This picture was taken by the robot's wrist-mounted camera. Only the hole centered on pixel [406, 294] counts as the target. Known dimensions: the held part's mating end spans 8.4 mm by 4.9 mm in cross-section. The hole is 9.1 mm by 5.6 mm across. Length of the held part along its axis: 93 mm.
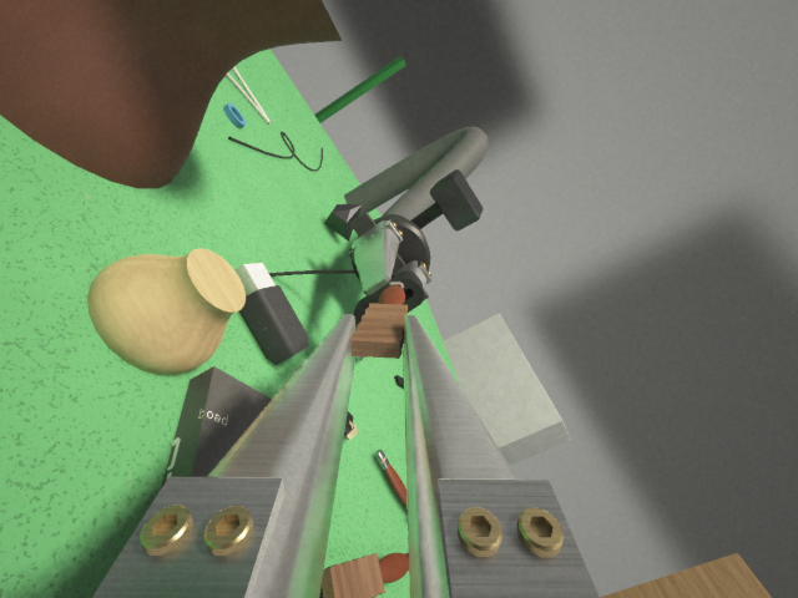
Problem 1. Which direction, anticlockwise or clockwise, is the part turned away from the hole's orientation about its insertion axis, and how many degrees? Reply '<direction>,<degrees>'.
clockwise,37

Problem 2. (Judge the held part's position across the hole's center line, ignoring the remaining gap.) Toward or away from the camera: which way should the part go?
Away from the camera

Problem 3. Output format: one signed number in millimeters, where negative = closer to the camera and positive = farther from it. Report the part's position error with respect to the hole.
-7.1

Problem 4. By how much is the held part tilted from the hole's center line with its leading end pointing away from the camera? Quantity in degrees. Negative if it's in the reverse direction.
6

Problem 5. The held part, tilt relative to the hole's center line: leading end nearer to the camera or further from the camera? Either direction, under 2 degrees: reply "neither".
Further

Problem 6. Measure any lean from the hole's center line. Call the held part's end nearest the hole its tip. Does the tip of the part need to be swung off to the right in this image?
No.

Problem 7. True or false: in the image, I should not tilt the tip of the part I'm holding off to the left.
False

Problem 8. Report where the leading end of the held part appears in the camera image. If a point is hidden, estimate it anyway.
[396, 284]

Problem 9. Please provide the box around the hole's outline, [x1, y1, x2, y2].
[399, 288, 413, 300]

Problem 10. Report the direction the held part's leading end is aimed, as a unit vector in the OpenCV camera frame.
[0.07, -0.25, 0.97]

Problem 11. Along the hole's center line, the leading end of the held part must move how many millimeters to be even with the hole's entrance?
2.3 mm

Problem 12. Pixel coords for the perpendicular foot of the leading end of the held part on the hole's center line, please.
[406, 296]

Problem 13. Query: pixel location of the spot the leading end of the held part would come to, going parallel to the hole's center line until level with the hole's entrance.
[396, 283]

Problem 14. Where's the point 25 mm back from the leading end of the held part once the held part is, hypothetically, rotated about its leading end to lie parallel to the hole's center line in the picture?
[396, 300]
